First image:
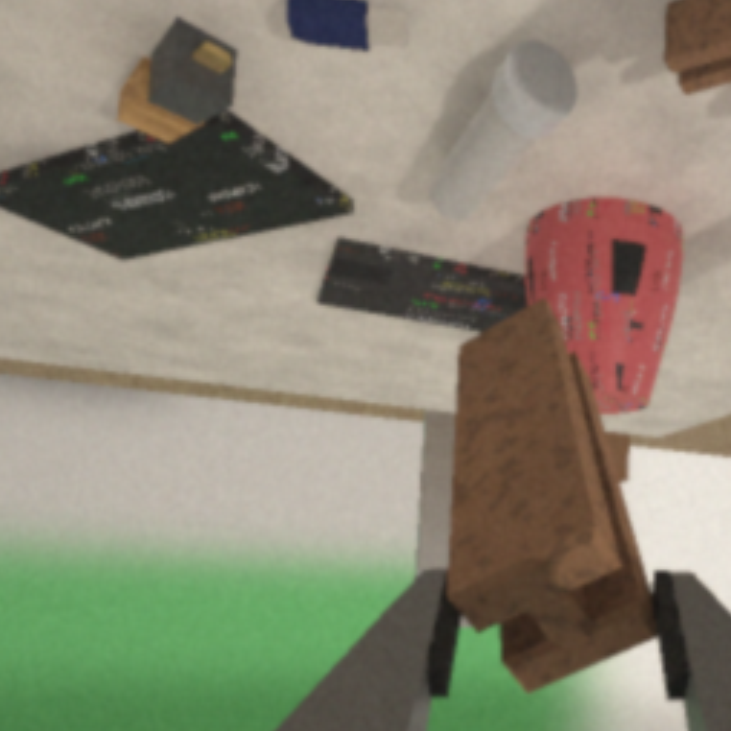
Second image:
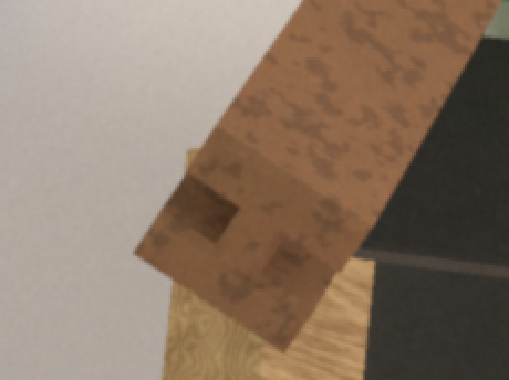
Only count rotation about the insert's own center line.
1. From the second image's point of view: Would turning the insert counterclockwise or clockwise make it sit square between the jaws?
counterclockwise
